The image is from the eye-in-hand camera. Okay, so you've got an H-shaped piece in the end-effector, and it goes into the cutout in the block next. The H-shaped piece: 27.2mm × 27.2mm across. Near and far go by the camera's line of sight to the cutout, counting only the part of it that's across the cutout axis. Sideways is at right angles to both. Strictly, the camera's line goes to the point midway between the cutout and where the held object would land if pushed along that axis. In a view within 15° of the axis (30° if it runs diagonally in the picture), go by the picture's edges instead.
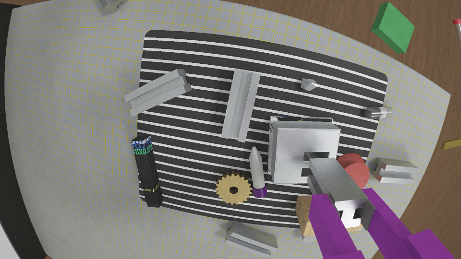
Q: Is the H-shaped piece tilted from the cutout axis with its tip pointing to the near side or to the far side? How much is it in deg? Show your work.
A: If it were straight, the H-shaped piece would be seen about 33° from end-on
It's seen about 33° from end-on
Its rear end leans 33 - 33 = 0°
So: 0°
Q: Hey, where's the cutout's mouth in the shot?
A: [315, 164]
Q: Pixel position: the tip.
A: [320, 170]
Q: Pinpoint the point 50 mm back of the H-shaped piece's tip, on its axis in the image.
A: [337, 196]
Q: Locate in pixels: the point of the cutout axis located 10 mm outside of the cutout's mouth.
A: [318, 168]
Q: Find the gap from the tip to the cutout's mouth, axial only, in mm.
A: 15.3 mm
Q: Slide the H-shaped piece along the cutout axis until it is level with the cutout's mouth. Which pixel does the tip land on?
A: [316, 163]
